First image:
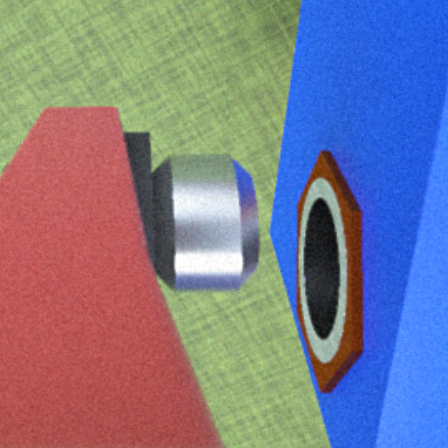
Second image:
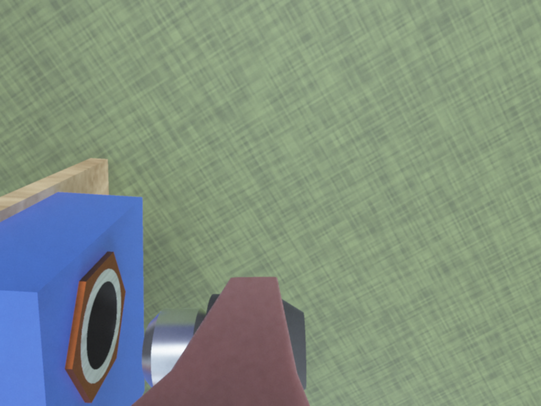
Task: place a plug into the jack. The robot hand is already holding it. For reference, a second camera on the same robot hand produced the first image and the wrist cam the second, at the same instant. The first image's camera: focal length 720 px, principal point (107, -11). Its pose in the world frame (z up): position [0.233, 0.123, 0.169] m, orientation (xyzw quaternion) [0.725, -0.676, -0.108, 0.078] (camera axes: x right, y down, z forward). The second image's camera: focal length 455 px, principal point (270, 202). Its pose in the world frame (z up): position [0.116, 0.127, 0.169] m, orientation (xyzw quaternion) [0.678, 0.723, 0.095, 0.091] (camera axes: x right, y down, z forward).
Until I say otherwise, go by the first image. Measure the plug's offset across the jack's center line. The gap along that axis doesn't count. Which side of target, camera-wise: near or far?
Near.
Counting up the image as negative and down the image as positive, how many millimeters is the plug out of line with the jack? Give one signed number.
-5.3 mm
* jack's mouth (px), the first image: (320, 266)
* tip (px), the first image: (251, 221)
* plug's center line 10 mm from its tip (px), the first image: (179, 221)
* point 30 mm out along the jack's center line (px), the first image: (109, 248)
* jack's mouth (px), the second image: (103, 324)
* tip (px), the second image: (150, 351)
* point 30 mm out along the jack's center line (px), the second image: (238, 332)
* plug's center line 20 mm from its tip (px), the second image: (239, 350)
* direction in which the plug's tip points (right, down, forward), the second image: [-1.00, 0.02, 0.03]
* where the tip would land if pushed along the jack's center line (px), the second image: (104, 348)
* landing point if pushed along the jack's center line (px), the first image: (326, 227)
